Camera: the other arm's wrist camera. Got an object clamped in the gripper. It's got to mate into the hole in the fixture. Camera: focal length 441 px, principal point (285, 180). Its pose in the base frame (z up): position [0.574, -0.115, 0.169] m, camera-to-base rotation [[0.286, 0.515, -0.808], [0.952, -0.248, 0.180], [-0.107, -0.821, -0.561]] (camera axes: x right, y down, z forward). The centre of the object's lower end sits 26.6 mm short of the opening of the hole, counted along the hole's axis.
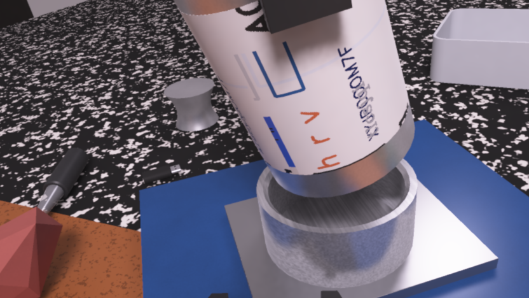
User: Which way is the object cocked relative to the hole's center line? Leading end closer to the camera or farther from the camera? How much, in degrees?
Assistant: farther, 10°
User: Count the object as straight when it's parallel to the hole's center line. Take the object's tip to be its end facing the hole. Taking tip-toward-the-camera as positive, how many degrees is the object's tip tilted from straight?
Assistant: -10 degrees
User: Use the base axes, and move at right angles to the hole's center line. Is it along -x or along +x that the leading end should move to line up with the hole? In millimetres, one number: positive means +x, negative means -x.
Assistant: -14.0
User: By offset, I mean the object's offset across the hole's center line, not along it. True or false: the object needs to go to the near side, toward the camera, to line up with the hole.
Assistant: False
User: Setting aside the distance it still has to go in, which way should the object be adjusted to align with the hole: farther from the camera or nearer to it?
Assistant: Farther
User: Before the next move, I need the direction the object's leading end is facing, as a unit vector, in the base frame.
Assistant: [-0.06, 0.30, -0.95]
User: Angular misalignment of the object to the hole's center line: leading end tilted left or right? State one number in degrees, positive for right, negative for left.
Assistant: 15
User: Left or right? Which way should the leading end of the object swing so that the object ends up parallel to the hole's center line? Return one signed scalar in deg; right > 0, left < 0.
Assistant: -15
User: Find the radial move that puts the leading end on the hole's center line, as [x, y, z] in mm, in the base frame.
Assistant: [-14.0, 2.1, 0.0]
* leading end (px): (340, 145)
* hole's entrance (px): (334, 180)
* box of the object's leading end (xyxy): [277, 101, 409, 197]
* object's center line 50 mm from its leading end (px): (295, 33)
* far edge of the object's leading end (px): (335, 106)
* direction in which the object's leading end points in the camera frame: [0.37, 0.68, 0.64]
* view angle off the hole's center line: 55°
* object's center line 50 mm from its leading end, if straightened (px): (334, 15)
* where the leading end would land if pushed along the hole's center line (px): (342, 198)
